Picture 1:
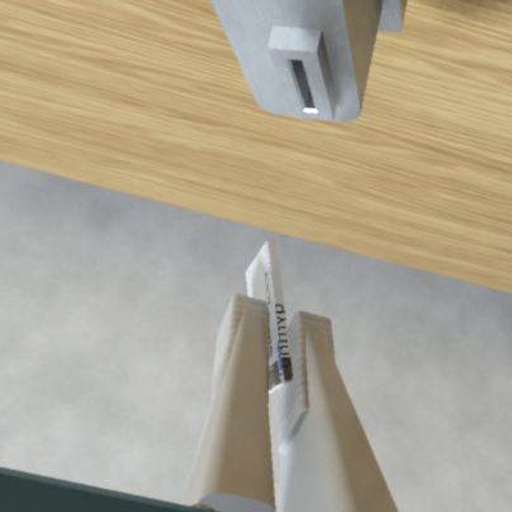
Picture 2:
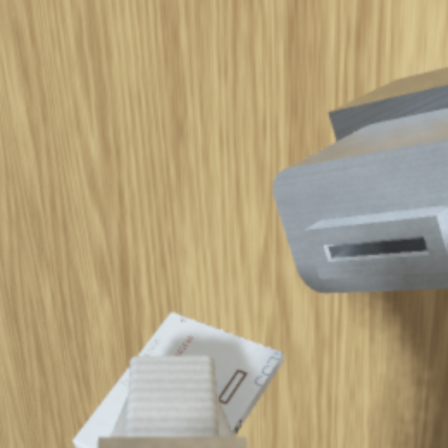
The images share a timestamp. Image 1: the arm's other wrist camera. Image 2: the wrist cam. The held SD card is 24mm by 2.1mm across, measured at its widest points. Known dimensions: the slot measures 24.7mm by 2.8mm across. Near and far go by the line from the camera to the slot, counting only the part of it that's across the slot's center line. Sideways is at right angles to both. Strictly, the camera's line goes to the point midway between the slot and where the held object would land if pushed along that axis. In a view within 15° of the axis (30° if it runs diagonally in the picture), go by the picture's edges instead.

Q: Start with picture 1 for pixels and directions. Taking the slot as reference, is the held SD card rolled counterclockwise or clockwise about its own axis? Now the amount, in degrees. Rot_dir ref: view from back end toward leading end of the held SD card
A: clockwise, 26°

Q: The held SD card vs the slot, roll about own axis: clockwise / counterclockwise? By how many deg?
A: clockwise, 26°

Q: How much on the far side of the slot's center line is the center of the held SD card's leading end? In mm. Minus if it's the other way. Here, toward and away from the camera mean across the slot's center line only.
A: 2.9

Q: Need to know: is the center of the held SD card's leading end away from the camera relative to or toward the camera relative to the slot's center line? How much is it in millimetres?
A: away, 2.9 mm

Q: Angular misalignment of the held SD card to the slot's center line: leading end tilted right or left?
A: left

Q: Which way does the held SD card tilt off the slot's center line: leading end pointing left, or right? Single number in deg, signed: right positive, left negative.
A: -19

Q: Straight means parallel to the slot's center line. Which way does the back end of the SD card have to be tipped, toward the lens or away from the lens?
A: Away from the lens

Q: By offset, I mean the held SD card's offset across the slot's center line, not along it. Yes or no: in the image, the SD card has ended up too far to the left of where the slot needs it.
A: Yes

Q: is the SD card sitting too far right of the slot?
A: no

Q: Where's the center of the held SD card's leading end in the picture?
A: (259, 255)

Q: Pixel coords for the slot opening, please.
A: (303, 87)

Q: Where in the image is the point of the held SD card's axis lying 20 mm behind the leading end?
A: (269, 336)

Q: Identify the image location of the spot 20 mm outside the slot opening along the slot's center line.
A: (286, 157)

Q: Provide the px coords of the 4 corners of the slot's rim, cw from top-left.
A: (289, 60), (300, 61), (315, 111), (305, 110)

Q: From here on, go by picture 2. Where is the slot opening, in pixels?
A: (373, 249)

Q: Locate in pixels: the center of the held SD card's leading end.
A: (226, 334)

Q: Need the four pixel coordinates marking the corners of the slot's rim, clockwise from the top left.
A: (326, 247), (422, 239), (425, 251), (329, 259)

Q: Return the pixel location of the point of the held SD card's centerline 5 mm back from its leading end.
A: (212, 354)

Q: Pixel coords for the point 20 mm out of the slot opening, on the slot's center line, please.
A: (320, 286)

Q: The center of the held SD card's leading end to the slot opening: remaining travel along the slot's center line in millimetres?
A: 45.7 mm

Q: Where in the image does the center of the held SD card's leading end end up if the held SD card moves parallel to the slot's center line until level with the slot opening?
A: (362, 243)

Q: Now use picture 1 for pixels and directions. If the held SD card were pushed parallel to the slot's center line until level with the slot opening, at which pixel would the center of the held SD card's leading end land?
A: (298, 92)

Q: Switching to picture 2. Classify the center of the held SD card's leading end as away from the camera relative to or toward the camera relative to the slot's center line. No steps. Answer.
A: away

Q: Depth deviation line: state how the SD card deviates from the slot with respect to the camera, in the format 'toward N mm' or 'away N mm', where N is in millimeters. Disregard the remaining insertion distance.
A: away 1.7 mm

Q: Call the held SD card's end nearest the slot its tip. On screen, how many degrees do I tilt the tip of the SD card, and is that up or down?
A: 18°, down

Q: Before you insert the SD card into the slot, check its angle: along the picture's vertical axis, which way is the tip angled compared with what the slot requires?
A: Up
